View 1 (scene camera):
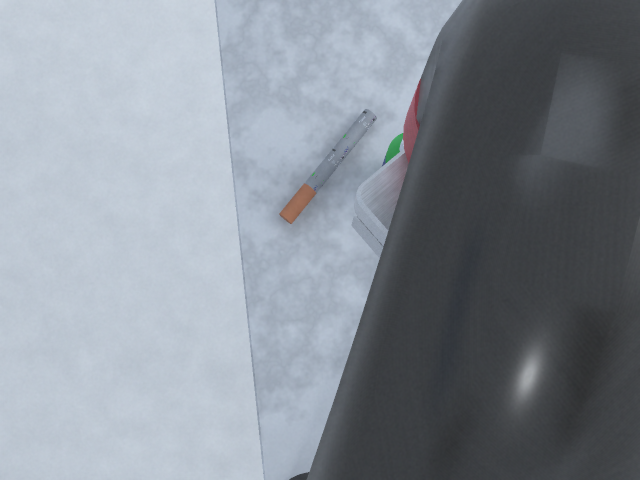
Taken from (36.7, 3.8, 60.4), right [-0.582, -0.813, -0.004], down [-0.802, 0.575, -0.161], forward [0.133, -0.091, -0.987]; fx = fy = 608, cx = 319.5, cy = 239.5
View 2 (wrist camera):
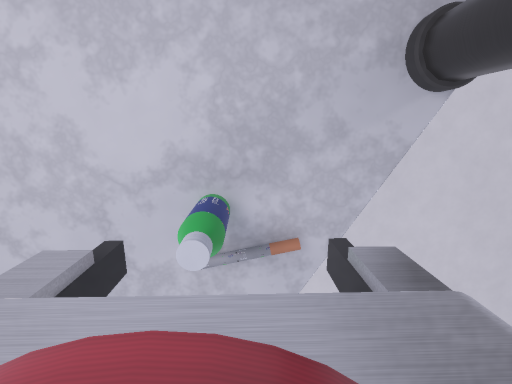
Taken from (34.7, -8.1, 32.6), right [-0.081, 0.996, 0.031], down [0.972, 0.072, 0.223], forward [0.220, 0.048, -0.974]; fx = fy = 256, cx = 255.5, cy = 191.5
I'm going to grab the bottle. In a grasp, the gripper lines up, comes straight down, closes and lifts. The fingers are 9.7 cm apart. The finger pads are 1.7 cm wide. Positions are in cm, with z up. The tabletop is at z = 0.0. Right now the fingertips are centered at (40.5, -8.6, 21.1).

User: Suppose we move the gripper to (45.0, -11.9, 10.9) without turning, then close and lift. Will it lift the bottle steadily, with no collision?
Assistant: Yes
